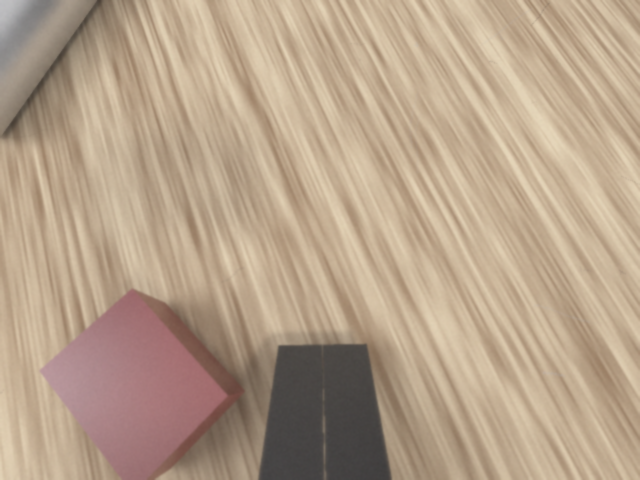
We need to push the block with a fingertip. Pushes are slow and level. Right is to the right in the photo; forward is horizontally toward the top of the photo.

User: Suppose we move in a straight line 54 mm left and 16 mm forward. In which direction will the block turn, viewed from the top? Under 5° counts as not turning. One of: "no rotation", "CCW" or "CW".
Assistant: CCW
